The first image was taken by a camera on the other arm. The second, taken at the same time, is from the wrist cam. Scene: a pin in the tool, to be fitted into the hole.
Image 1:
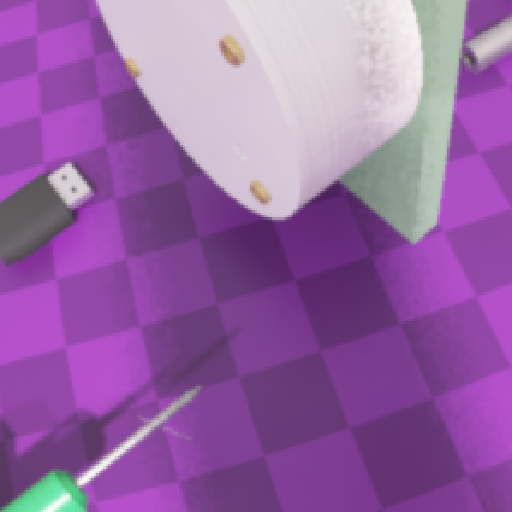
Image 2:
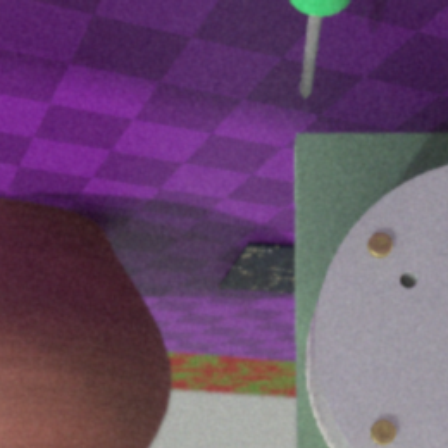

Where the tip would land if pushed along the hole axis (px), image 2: [294, 173]
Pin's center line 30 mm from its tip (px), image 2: [316, 11]
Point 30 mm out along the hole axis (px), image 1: [130, 230]
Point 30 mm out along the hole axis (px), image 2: [435, 239]

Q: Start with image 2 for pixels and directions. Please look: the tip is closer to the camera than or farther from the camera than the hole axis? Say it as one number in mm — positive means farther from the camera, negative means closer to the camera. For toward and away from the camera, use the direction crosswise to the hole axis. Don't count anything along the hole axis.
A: 15.8

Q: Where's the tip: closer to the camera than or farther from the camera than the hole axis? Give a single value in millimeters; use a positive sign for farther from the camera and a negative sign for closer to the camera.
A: 15.8

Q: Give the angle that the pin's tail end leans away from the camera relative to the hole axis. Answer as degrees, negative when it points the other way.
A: 0
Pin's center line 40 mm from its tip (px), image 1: [62, 495]
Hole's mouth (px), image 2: [408, 279]
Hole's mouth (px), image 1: [239, 151]
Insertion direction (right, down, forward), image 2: [0.00, 0.11, 0.99]
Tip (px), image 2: [304, 98]
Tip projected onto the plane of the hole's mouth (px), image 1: [325, 284]
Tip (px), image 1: [200, 386]

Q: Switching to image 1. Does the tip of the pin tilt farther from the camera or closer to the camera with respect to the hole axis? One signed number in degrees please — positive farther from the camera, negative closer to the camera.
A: 0
